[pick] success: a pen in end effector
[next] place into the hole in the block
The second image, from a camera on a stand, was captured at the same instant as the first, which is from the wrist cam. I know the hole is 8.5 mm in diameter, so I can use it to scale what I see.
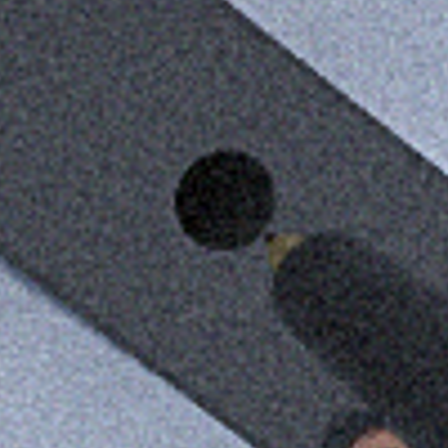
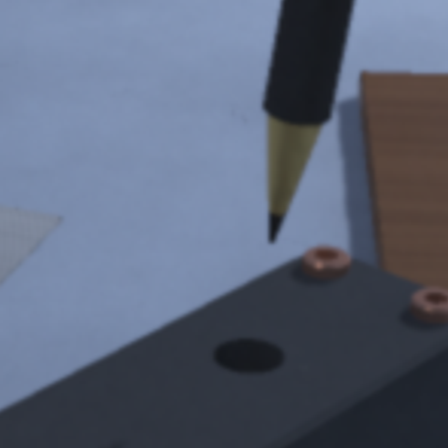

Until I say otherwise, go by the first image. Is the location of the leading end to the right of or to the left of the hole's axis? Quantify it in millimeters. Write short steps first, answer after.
Leading end at (269, 238), hole at (225, 200)
Gap along the axis ≈ 15.1 mm
Pushed straight in, it lands at (220, 224)
Its miss has a component of 4.1 px to the left
Scale that way ≈ 11.96 px/mm
Offset = 4.1 / 11.96 = 0.3 mm
=> 0.3 mm left
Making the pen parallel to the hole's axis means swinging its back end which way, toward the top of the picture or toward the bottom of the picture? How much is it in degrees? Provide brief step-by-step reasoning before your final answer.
Leading end at (269, 238)
30 mm back along its center line: (393, 341)
If it were straight, that would be at (406, 280)
The difference has a component of 61.9 px toward the bottom of the picture
At about 16.8 px/mm, that's 61.9 / 16.8 = 3.7 mm
Its back end leans asin(3.7 / 30) = 7° that way, so its leading end points toward the top of the picture
=> 7° up
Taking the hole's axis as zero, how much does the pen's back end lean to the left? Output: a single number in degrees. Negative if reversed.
1
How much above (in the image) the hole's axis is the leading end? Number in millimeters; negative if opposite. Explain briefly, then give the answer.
Leading end at (269, 238), hole at (225, 200)
Gap along the axis ≈ 15.1 mm
Pushed straight in, it lands at (220, 224)
Its miss has a component of 23.3 px toward the bottom of the picture
Scale that way ≈ 11.98 px/mm
Offset = 23.3 / 11.98 = 1.9 mm
=> -1.9
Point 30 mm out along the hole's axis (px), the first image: (335, 228)
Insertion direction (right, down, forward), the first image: [0.00, -0.15, 0.99]
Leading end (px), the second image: (271, 241)
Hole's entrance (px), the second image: (248, 355)
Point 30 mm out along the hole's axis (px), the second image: (260, 117)
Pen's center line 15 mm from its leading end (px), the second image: (294, 121)
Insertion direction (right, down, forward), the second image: [-0.02, 0.87, 0.50]
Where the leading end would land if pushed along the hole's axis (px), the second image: (265, 358)
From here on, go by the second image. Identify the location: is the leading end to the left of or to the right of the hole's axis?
Right
